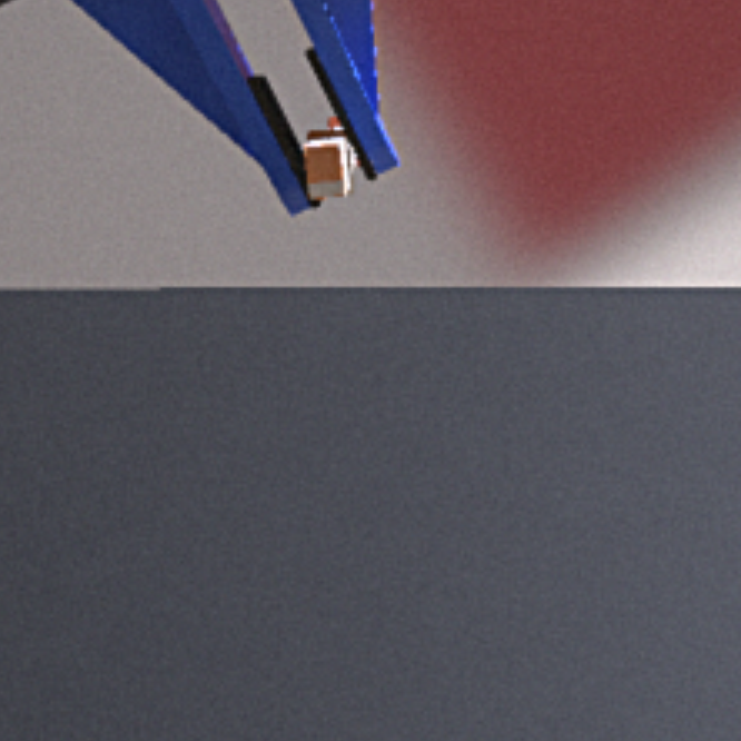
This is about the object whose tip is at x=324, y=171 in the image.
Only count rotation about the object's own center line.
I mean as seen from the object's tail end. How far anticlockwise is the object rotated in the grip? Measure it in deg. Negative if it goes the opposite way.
20.2

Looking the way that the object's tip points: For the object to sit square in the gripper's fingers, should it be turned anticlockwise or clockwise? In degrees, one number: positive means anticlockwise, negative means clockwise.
-20.2

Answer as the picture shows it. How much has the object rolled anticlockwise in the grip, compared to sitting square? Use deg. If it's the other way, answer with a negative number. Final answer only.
-20.2

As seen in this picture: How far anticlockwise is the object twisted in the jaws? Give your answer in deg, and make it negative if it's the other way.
-20.2

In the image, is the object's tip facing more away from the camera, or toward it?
Toward
